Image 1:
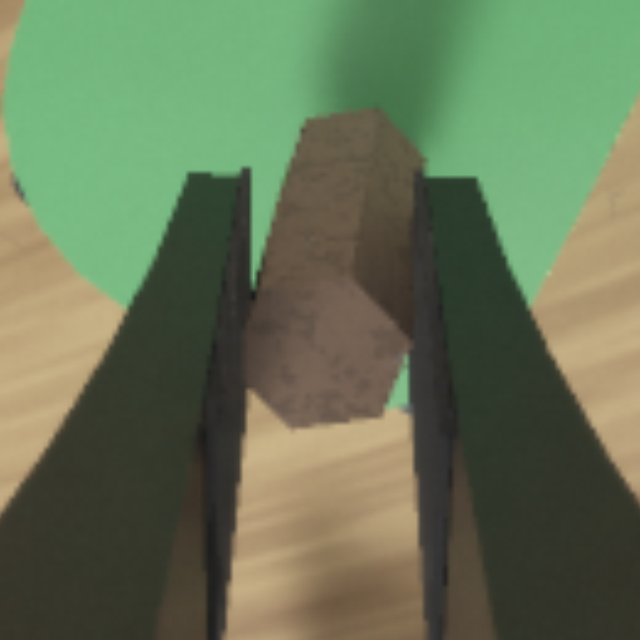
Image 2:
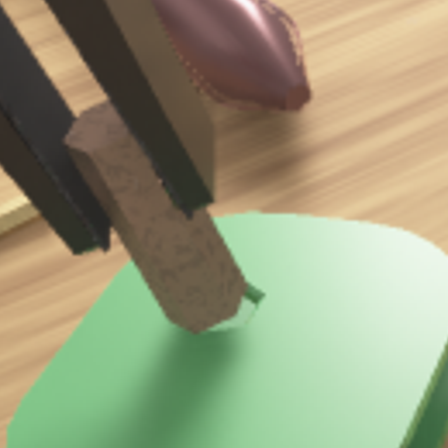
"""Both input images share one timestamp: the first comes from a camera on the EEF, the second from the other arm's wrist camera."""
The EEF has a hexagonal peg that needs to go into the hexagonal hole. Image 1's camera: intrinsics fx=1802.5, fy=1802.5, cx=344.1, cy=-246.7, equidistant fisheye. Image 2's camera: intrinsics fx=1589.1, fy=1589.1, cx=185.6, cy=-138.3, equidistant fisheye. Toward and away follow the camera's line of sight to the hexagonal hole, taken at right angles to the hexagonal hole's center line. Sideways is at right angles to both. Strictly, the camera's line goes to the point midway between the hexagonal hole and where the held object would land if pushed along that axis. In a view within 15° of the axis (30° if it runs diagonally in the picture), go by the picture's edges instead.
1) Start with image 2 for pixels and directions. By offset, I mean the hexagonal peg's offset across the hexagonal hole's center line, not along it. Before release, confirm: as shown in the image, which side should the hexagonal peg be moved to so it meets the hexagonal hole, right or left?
Right
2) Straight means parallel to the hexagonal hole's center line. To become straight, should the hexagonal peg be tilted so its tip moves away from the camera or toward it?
It should be tilted so its tip moves toward the camera.
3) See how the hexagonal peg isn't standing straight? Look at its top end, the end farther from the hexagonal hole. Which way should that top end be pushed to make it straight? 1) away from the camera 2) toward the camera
1
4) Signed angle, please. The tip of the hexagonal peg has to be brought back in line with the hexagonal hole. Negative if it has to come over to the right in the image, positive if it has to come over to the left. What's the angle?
16°
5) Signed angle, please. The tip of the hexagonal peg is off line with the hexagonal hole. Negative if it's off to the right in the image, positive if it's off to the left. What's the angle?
-16°
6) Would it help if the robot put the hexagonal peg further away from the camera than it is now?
Yes
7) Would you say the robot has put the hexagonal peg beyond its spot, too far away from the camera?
No
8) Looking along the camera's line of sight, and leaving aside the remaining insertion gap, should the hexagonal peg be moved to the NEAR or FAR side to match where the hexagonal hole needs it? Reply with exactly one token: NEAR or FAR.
FAR
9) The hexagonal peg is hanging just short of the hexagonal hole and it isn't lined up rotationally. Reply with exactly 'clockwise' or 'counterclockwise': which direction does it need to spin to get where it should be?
clockwise
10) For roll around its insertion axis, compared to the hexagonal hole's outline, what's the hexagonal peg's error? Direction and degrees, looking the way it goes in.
Counterclockwise 3°
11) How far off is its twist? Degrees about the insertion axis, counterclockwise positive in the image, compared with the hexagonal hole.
+3
